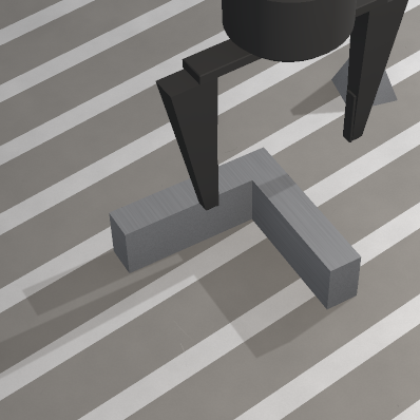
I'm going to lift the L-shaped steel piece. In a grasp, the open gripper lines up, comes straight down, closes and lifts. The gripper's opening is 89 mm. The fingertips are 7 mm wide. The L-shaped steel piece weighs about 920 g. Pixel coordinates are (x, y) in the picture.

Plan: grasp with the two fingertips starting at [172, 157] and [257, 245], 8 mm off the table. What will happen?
It's held firmly, and lifts cleanly.
